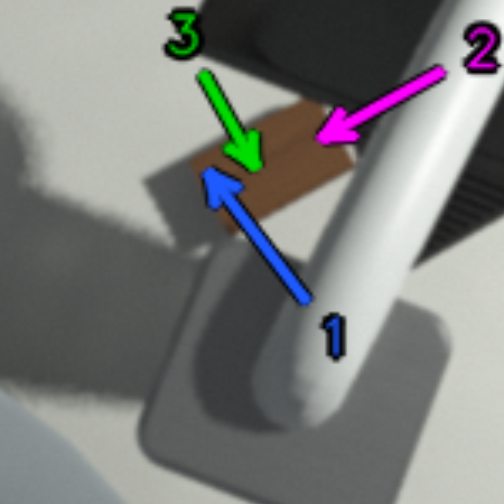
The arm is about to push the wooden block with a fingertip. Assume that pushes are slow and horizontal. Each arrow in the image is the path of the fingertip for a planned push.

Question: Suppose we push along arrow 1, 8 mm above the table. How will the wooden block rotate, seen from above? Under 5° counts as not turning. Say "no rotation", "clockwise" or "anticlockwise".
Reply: clockwise
